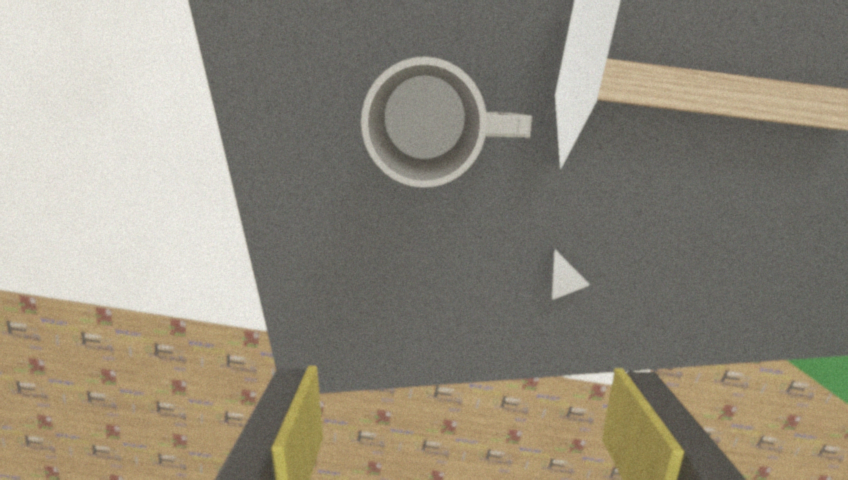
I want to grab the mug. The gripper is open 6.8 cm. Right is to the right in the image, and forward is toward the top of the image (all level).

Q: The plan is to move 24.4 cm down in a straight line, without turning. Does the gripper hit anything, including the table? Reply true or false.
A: true
